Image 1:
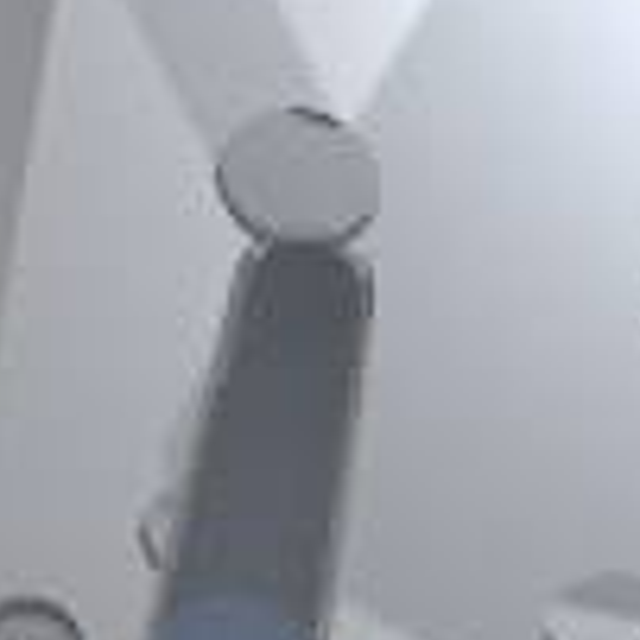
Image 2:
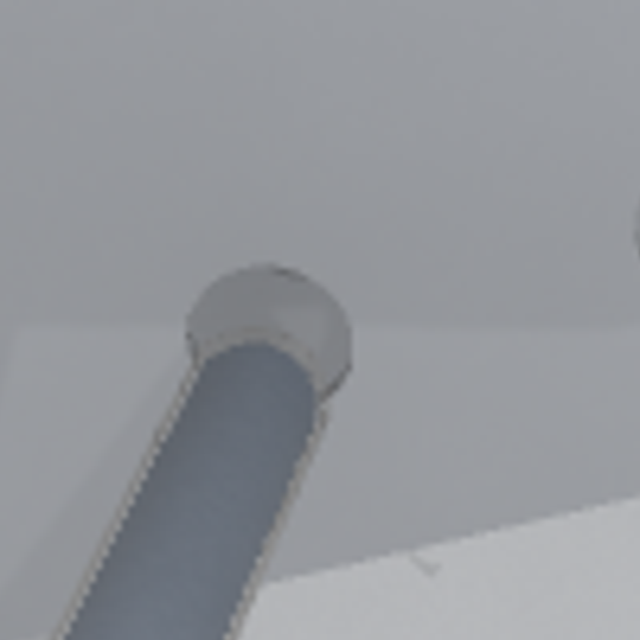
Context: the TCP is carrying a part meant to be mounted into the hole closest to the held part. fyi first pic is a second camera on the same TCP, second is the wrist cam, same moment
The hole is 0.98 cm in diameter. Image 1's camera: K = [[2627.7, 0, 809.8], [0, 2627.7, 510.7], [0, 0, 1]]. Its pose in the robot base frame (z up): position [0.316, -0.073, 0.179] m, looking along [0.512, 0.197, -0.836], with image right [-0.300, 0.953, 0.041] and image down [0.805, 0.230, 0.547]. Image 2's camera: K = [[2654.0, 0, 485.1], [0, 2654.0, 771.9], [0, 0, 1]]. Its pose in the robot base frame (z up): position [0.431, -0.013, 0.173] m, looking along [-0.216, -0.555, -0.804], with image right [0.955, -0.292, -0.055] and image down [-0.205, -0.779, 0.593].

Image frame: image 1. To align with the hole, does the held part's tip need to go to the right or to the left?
Left
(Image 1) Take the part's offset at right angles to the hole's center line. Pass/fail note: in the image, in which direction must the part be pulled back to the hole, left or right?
Left
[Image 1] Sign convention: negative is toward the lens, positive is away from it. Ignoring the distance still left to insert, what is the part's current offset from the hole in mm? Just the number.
1
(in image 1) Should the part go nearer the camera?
Yes
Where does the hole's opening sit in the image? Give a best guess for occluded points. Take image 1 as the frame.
(298, 182)
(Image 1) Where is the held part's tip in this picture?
(305, 284)
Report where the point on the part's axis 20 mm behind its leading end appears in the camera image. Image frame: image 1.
(276, 438)
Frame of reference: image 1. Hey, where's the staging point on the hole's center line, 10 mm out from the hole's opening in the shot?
(277, 259)
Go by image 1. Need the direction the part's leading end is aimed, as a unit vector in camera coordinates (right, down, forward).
[-0.09, -0.47, 0.88]
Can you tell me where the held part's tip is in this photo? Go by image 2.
(262, 386)
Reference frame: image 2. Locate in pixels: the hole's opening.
(270, 342)
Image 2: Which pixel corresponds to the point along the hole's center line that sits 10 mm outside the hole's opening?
(248, 425)
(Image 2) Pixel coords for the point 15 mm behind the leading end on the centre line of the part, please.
(198, 526)
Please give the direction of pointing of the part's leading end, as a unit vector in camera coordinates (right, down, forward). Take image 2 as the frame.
[0.15, -0.59, 0.79]
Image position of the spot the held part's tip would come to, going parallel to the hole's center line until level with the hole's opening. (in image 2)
(282, 308)
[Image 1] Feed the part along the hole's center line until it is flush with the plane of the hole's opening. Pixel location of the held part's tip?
(324, 210)
